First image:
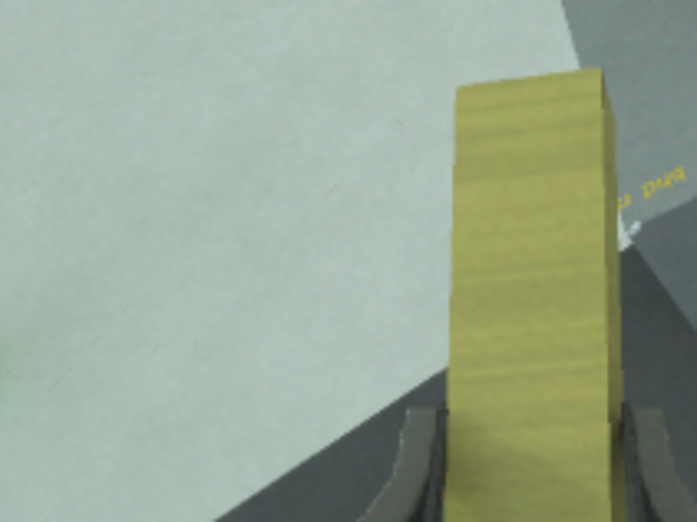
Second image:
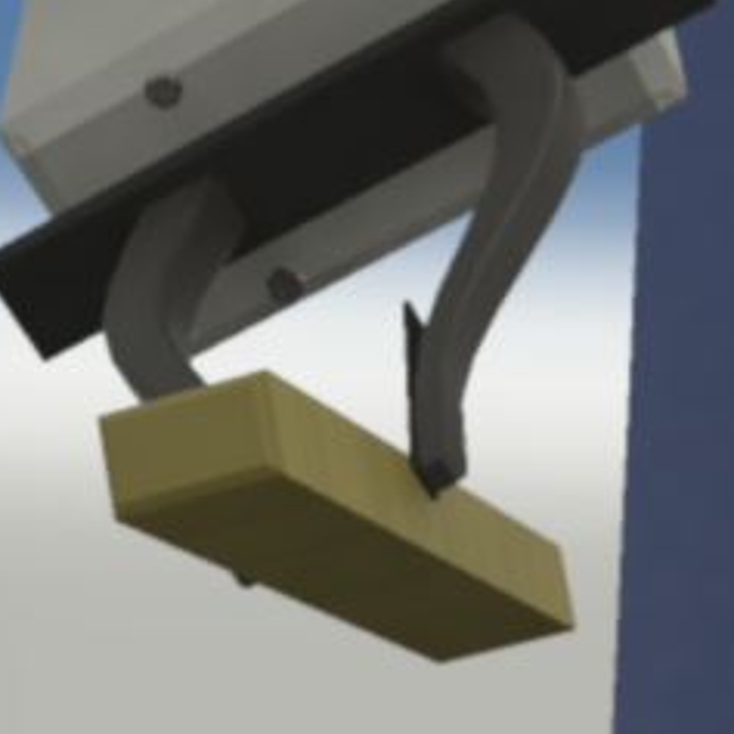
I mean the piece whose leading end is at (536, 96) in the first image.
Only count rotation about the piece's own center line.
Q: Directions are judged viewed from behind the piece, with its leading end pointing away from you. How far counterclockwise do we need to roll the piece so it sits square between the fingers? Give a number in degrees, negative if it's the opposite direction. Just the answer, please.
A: -12
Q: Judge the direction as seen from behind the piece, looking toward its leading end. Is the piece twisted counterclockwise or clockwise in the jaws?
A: counterclockwise
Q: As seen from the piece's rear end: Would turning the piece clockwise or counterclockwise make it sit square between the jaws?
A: clockwise
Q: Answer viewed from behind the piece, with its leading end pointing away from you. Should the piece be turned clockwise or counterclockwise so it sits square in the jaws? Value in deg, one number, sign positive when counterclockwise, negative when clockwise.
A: -12
